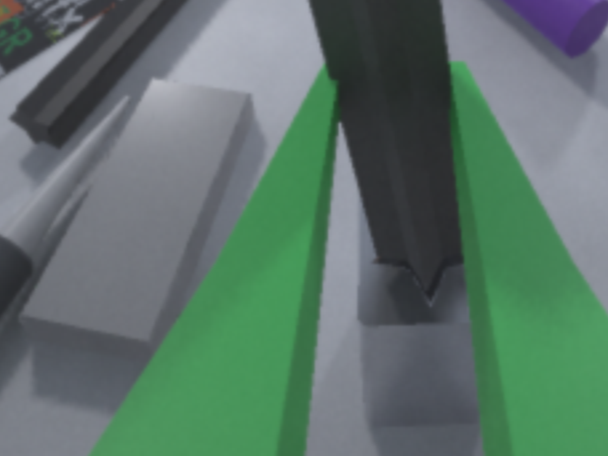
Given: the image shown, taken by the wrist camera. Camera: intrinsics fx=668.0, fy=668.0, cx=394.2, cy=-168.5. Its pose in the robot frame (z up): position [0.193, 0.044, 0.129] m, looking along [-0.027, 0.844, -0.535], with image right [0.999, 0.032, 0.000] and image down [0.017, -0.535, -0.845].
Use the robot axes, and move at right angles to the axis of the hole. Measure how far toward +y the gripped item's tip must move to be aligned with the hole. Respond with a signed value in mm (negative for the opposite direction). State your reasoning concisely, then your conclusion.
Move to the right ≈ 0.4 mm, along [1.00, -0.06, 0.00]
Move away from the viewer ≈ 1.1 mm, along [0.06, 1.00, 0.00]
y: 0.4 × -0.06 + 1.1 × 1.0 = 1.1 mm
=> 1.1
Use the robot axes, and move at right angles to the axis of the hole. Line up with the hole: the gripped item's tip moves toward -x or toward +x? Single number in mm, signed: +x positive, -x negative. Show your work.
Move to the right ≈ 0.4 mm, along [1.00, -0.06, 0.00]
Move away from the viewer ≈ 1.1 mm, along [0.06, 1.00, 0.00]
x: 0.4 × 1.0 + 1.1 × 0.06 = 0.5 mm
=> 0.5
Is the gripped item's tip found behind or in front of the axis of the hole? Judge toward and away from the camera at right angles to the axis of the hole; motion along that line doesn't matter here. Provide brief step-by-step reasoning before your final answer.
Lower end at (424, 235), hole at (426, 242)
Gap along the axis ≈ 4.3 mm
Pushed straight in, it lands at (424, 248)
Its miss has a component of 6.4 px toward the viewer
Scale that way ≈ 5.77 px/mm
Offset = 6.4 / 5.77 = 1.1 mm
=> in front
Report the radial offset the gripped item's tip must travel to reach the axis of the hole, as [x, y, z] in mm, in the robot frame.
[0.5, 1.1, 0.0]
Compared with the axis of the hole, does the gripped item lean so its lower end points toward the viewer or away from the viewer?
toward
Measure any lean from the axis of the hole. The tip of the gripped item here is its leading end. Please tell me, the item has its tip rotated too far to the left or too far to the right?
Too far to the right.
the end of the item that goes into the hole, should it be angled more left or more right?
left
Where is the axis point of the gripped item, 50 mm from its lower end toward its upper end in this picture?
(385, 36)
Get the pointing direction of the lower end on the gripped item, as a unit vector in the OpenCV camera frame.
[0.13, 0.86, 0.49]
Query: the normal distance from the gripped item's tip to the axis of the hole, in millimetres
1.2 mm
